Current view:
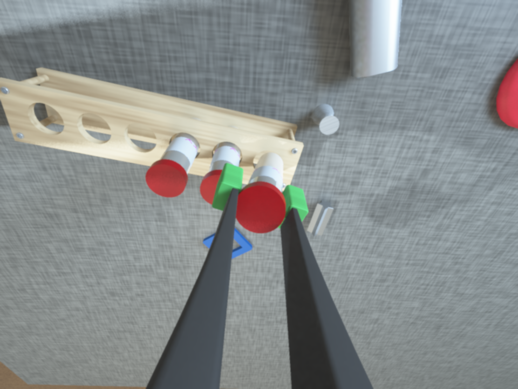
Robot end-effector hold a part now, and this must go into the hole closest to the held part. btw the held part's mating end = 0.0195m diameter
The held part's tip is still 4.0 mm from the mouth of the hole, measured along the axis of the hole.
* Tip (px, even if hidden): [270, 164]
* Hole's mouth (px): [267, 163]
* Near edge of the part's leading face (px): [269, 153]
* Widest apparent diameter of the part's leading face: 23 px
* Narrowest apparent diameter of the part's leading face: 22 px
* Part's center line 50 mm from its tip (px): [265, 185]
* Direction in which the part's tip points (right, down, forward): [0.10, -0.34, 0.93]
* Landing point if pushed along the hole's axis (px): [270, 162]
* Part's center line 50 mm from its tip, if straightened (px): [273, 205]

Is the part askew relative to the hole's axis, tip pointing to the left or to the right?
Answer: Right

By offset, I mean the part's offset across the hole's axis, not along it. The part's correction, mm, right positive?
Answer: -2.0 mm

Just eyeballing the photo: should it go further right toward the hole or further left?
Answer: It should go further left.

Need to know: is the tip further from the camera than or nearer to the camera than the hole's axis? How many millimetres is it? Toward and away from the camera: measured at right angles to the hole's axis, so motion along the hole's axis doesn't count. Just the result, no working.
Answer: Nearer, 1.1 mm

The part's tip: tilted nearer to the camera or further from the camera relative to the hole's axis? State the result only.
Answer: Further

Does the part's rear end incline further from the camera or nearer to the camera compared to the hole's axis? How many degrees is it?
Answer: Nearer, 16°
